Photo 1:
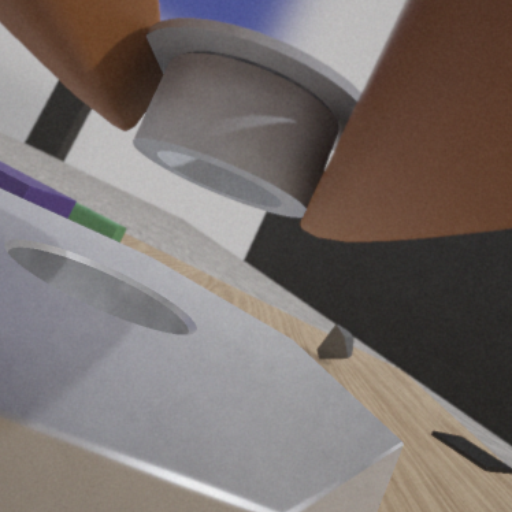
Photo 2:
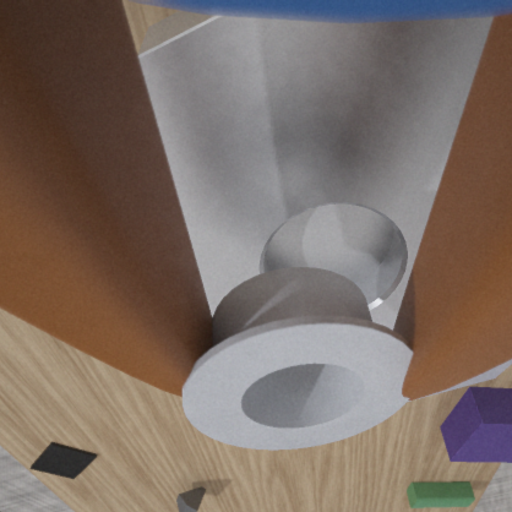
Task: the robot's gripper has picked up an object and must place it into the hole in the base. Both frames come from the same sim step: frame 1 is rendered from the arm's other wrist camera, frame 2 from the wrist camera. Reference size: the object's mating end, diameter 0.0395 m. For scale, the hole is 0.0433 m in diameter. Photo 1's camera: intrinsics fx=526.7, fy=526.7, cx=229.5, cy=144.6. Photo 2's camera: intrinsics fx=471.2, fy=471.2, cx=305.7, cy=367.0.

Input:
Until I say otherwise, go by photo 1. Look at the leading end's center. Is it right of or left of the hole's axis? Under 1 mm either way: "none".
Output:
right

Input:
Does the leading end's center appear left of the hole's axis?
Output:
no

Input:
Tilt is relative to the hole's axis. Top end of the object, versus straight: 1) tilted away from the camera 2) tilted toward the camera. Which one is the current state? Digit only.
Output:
1

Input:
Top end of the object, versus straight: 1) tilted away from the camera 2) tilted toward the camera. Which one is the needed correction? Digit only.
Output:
2

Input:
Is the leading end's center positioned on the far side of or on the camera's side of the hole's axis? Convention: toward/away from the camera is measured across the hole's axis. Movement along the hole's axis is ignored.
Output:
camera's side

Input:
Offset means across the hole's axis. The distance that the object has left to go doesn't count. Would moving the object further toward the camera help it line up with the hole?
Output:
No

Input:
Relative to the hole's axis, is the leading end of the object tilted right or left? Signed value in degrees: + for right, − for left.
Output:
+2.6

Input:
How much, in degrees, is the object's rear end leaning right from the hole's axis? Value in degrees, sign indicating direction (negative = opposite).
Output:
-2.6
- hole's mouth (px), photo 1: (104, 284)
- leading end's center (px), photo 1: (219, 180)
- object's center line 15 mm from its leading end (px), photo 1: (245, 117)
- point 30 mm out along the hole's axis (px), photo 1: (164, 163)
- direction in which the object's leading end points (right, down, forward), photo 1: [-0.38, 0.90, -0.23]
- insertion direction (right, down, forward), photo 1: [-0.43, 0.89, -0.14]
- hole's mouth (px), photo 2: (333, 269)
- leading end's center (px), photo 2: (291, 324)
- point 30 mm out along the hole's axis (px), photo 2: (346, 340)
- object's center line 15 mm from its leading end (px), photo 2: (299, 374)
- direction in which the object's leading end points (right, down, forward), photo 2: [-0.14, -0.82, 0.55]
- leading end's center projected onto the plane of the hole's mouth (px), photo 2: (285, 248)
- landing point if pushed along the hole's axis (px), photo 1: (152, 319)

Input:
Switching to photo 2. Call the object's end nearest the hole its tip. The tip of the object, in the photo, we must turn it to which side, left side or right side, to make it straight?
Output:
right

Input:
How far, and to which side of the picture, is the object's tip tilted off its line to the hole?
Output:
3.2° to the left
